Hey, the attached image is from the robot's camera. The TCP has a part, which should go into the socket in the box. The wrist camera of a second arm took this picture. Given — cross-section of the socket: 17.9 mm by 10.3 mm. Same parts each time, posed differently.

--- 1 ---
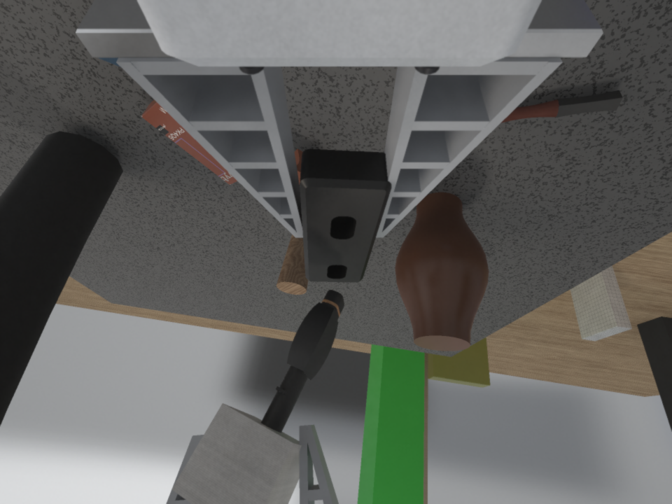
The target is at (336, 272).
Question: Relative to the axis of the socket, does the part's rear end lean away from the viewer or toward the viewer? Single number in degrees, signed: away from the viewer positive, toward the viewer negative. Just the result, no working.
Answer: -2
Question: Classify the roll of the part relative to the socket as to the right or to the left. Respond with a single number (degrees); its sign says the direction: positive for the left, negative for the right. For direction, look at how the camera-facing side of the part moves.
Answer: +10
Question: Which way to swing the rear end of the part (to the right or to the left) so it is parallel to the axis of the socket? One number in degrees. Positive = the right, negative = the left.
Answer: +25
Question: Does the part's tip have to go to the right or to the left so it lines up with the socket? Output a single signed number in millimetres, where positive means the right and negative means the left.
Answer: 0.0
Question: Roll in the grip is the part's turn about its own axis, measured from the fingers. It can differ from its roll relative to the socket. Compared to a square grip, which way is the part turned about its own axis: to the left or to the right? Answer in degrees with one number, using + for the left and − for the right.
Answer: -2
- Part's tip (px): (336, 297)
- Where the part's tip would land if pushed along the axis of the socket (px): (336, 268)
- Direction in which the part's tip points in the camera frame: [0.42, -0.78, 0.47]

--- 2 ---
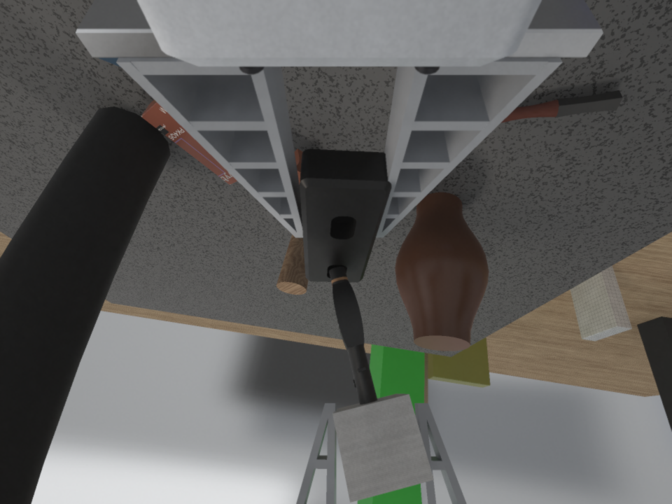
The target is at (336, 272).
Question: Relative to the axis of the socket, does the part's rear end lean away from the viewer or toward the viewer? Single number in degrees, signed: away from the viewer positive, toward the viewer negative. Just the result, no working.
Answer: +5
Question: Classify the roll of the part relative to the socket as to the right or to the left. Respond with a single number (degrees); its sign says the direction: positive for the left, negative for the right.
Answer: +7
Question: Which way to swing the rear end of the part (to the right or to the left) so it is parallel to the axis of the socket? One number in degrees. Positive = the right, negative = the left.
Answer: -13
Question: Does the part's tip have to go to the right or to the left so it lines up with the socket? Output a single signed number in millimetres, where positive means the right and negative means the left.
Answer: -0.2
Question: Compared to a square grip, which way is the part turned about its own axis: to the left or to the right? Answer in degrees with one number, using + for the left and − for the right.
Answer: -1
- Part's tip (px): (337, 272)
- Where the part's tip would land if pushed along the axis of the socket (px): (337, 268)
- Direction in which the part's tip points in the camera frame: [-0.22, -0.89, 0.40]

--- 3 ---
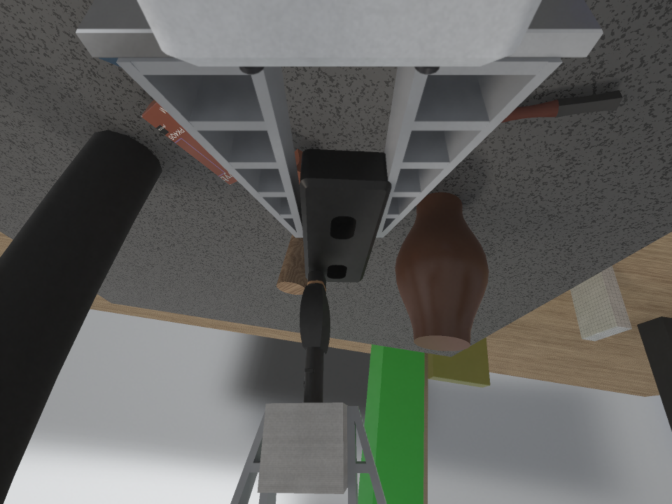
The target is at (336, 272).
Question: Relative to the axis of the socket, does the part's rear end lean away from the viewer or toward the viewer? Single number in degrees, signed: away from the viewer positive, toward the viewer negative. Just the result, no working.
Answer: 0
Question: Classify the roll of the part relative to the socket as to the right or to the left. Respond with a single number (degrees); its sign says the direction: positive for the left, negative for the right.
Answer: +10
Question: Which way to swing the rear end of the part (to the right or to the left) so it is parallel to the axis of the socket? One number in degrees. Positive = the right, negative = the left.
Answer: 0
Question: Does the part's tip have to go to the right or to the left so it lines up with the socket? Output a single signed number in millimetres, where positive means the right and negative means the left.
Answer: +10.3
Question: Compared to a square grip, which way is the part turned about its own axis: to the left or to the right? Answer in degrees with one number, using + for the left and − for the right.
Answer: +1
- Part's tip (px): (317, 276)
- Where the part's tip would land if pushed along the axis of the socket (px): (317, 273)
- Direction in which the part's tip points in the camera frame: [0.00, -0.88, 0.48]

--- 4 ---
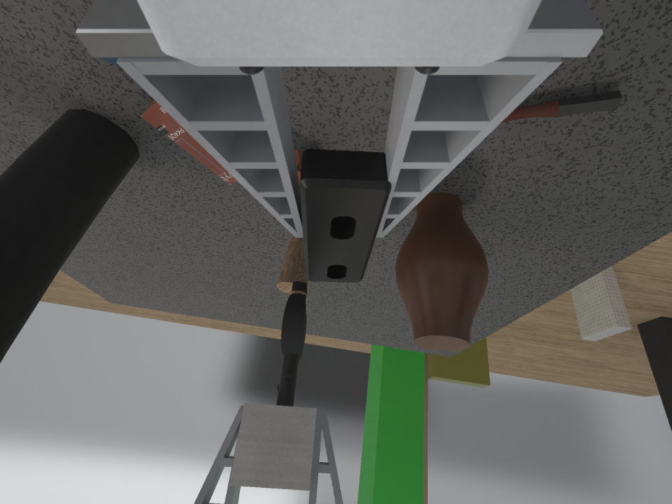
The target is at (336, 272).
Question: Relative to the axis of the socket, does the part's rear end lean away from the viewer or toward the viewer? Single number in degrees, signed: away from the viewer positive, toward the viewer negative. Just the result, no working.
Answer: 0
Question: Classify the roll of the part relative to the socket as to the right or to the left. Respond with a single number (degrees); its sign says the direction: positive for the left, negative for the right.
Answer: 0
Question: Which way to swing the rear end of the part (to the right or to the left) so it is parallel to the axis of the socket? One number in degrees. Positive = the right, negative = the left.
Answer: +4
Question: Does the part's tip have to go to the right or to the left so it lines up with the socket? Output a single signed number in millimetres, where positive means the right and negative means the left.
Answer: +20.0
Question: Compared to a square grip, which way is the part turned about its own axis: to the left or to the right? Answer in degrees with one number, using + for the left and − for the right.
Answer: 0
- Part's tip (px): (300, 286)
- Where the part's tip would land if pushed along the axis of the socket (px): (300, 282)
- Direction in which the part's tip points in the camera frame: [0.06, -0.87, 0.48]

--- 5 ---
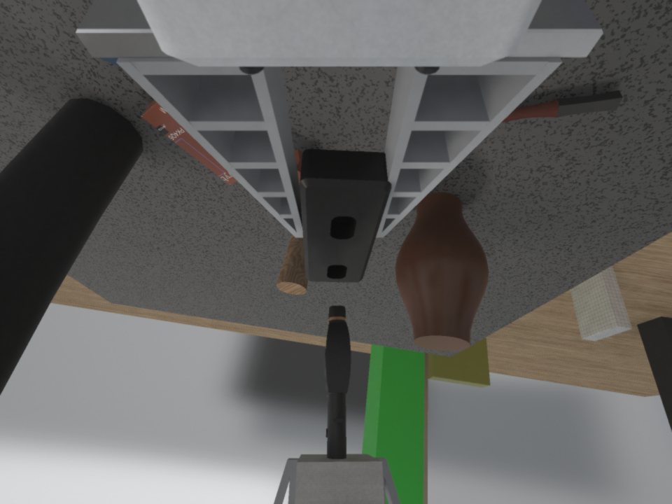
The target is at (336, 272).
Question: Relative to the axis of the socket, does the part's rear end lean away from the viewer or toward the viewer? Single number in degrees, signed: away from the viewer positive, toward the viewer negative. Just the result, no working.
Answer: 0
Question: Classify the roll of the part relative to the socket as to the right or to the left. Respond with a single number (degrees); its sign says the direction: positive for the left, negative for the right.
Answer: 0
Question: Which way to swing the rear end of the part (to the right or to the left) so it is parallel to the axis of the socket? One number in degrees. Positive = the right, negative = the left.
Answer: 0
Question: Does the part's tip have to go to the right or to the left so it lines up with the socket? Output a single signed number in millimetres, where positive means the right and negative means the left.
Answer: 0.0
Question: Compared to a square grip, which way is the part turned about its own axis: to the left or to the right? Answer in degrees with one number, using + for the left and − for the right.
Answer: 0
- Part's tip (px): (336, 310)
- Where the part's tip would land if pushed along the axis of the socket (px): (336, 272)
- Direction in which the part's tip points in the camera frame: [0.00, -0.88, 0.48]

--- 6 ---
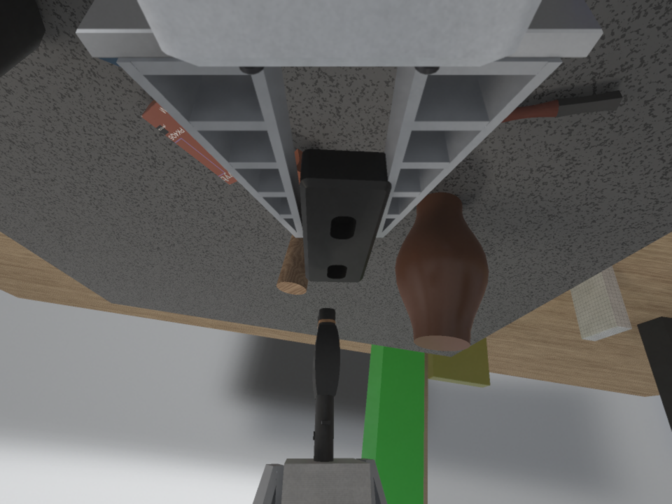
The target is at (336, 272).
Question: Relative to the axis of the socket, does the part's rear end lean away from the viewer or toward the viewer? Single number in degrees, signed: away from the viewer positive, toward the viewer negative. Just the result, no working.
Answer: -2
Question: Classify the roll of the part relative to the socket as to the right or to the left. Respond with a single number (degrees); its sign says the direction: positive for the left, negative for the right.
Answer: -3
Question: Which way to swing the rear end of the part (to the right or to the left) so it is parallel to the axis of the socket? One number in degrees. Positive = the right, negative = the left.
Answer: 0
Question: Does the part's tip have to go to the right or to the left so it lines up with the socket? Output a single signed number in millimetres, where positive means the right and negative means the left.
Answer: +5.2
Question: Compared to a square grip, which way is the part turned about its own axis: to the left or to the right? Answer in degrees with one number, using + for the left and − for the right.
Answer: +24
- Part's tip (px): (326, 313)
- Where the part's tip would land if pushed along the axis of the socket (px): (327, 273)
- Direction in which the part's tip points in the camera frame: [0.00, -0.86, 0.50]

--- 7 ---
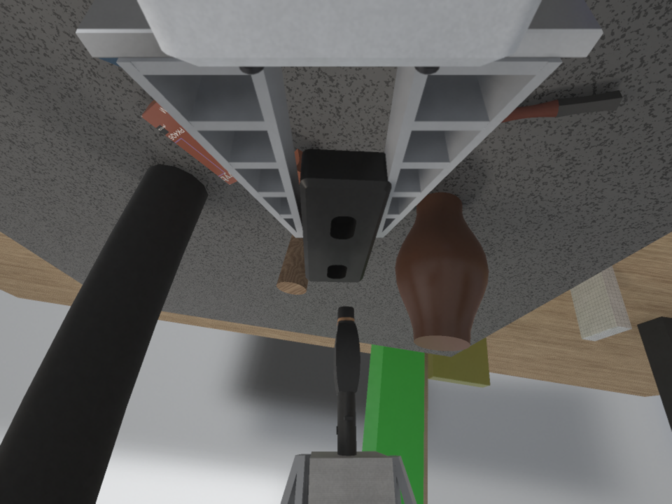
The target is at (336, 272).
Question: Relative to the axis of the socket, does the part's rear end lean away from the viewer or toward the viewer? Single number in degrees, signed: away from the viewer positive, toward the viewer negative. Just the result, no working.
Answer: 0
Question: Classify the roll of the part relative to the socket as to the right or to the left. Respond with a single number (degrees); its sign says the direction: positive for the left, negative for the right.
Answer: 0
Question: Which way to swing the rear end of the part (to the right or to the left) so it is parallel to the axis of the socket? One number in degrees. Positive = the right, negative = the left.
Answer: 0
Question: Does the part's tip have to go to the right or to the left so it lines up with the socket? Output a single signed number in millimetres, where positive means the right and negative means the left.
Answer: -4.4
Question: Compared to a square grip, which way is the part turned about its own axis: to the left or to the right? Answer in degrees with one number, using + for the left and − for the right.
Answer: -19
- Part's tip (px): (345, 311)
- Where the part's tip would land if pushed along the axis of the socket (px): (344, 275)
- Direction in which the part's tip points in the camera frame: [0.00, -0.88, 0.48]

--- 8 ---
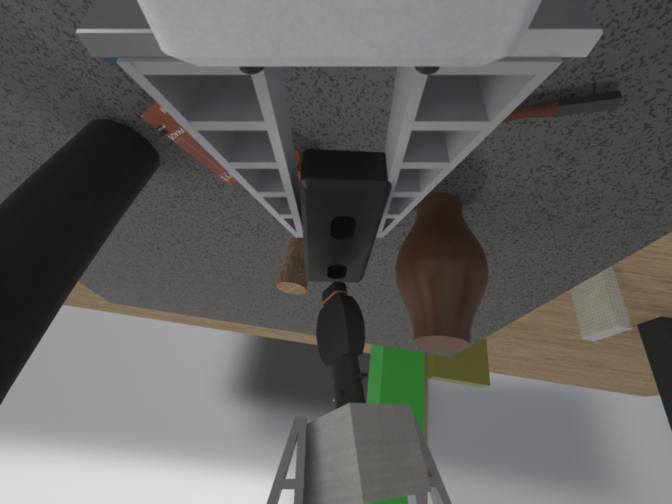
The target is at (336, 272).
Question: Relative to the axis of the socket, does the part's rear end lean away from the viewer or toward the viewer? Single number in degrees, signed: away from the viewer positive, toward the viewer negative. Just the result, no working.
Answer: -9
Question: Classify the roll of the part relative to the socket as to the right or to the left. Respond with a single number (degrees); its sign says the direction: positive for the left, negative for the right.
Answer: -31
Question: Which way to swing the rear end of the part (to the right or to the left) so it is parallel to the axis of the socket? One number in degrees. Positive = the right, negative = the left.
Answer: -7
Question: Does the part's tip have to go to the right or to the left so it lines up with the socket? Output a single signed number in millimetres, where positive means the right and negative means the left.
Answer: +1.6
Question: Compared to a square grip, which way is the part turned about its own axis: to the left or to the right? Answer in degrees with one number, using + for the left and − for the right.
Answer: -31
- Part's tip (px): (333, 288)
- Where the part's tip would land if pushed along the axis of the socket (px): (333, 275)
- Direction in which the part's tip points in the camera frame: [-0.13, -0.78, 0.61]
